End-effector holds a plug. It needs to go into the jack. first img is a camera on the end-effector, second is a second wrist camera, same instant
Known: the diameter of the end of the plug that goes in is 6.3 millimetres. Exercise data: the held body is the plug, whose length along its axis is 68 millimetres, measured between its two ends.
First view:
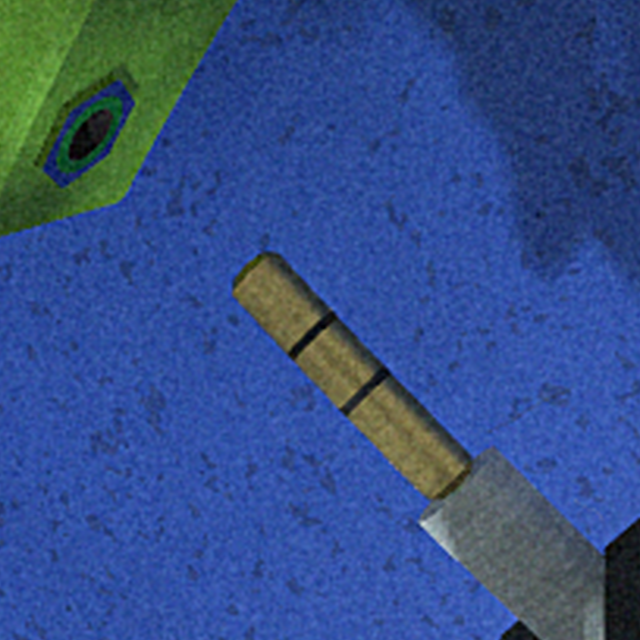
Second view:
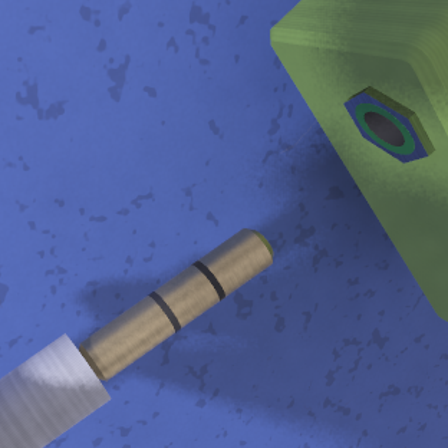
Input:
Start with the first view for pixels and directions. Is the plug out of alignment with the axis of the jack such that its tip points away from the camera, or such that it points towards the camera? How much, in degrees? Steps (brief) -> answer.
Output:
If it were straight, the plug would be seen about 76° from end-on
It's seen about 80° from end-on
Its rear end leans 80 - 76 = 4° away from the camera, so its tip points towards the camera
=> 4 degrees towards
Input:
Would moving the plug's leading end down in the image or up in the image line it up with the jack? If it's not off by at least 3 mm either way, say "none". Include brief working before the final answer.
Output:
Tip at (249, 267), jack at (90, 134)
Gap along the axis ≈ 23.0 mm
Pushed straight in, it lands at (90, 134)
Its miss has a component of 0.5 px up in the image
Scale that way ≈ 9.6 px/mm
Offset = 0.5 / 9.6 = 0.1 mm
=> none
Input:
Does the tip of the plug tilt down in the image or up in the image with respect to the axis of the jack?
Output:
up
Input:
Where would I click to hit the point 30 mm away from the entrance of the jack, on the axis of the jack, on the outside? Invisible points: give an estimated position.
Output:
(301, 310)
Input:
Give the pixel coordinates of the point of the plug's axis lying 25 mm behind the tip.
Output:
(421, 448)
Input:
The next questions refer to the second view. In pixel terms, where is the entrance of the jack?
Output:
(384, 128)
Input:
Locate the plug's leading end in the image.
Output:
(262, 242)
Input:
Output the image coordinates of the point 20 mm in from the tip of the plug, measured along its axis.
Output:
(146, 324)
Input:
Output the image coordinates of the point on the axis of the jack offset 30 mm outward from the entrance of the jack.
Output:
(226, 277)
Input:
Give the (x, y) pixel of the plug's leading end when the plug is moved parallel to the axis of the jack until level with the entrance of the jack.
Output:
(383, 128)
